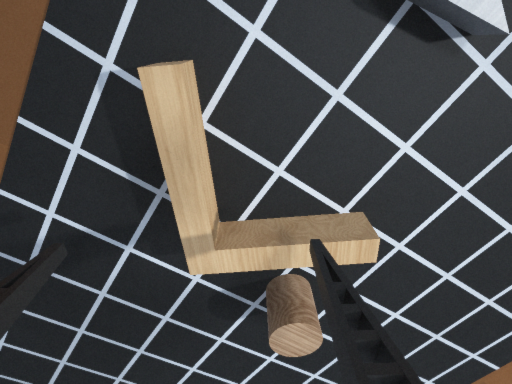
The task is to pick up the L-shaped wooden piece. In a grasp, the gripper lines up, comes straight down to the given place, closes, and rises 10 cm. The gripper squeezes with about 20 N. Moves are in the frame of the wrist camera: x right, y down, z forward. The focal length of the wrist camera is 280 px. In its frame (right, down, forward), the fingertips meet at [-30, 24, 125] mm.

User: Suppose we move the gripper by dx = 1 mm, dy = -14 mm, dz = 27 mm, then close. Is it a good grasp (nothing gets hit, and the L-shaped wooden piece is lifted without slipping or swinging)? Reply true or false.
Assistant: true

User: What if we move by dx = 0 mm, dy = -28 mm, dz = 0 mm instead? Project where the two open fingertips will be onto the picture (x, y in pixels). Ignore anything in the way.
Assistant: [65, 185] and [309, 182]

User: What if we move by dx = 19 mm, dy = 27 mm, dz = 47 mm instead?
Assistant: [149, 277] and [326, 274]

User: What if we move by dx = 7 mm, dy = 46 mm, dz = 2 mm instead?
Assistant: [83, 350] and [323, 345]

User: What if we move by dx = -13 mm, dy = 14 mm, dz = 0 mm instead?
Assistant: [37, 279] and [281, 275]

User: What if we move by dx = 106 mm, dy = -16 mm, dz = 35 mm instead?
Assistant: [293, 207] and [482, 205]

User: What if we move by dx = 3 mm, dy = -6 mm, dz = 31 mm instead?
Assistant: [108, 226] and [303, 223]
